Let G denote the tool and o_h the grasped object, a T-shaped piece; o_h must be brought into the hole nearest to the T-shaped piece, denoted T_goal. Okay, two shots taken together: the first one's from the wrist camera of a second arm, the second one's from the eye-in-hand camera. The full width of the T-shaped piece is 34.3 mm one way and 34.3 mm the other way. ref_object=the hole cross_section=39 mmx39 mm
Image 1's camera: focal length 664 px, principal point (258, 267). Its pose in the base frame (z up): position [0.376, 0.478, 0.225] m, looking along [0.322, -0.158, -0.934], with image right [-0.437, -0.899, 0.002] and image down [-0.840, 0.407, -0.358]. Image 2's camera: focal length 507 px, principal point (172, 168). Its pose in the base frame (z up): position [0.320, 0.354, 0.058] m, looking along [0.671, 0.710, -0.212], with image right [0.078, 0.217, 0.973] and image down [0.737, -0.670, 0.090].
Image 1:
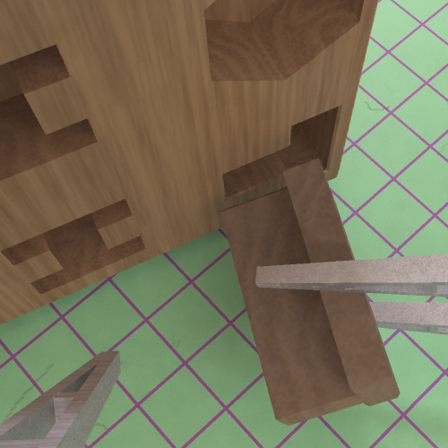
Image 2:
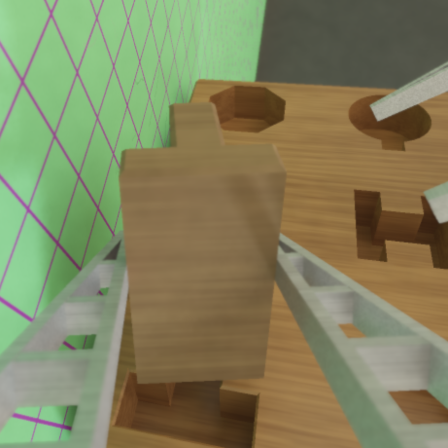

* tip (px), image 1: (275, 198)
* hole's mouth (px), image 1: (279, 164)
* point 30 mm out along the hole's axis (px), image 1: (323, 241)
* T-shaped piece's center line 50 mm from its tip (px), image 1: (320, 346)
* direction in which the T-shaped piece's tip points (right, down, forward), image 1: [-0.25, -0.90, 0.36]
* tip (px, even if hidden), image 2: (196, 333)
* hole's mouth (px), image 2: (193, 370)
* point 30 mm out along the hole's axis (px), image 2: (188, 317)
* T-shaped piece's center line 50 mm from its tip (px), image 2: (196, 196)
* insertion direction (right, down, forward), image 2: [0.08, 0.74, 0.67]
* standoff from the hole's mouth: 10.2 mm
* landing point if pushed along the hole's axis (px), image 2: (197, 350)
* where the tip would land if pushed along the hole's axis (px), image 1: (261, 172)

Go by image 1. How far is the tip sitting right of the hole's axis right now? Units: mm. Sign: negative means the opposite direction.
-6.4

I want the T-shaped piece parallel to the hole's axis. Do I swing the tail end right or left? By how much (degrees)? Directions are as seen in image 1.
right, 11°

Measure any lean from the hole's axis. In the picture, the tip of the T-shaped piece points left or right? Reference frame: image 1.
right

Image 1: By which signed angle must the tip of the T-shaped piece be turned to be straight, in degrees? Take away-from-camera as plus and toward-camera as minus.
-4°

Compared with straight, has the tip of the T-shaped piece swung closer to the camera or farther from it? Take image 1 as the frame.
farther

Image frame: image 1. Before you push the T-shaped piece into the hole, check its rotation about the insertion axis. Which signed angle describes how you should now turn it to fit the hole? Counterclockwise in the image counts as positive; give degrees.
-15°

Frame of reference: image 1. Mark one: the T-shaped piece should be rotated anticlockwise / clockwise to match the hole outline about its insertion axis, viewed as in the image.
clockwise

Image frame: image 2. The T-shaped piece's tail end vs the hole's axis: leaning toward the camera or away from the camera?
away

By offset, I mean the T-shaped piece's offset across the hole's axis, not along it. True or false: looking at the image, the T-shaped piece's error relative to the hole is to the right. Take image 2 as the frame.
True

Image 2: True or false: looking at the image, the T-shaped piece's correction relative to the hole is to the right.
False
